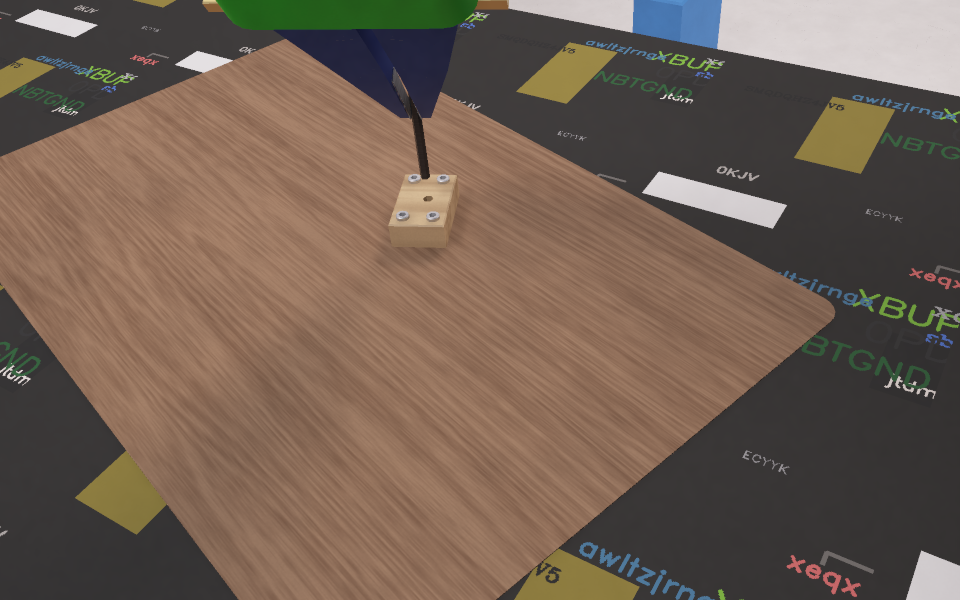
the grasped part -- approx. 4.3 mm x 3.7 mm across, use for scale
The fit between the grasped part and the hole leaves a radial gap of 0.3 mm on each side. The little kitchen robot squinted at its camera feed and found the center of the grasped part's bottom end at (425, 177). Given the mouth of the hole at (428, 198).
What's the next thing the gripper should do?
It's lined up and straight, so slide it straight in.
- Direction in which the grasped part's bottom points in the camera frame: [0.08, 0.75, 0.66]
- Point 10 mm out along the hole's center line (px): (425, 180)
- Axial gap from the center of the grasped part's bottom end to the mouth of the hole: 11 mm
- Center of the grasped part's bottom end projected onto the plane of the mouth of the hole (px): (428, 198)
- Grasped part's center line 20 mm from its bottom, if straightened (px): (420, 138)
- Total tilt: 0°
